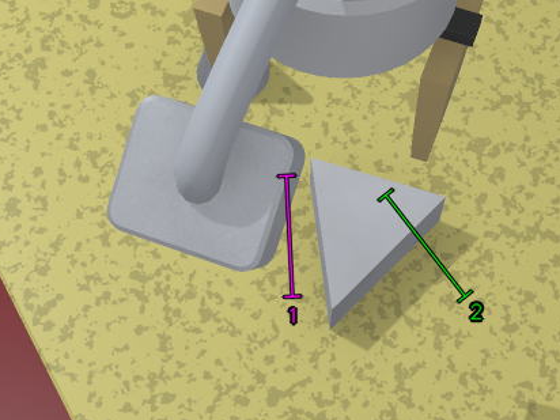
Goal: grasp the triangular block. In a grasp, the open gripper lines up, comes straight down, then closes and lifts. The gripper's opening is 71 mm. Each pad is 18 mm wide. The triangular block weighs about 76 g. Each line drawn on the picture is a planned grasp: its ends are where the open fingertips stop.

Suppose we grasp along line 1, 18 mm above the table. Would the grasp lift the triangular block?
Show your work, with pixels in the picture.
Open fingertips: [286, 175] and [292, 296]
Way in: clear.
Between the pads: nothing. They close 5 mm to the side of it.
Answer: No.
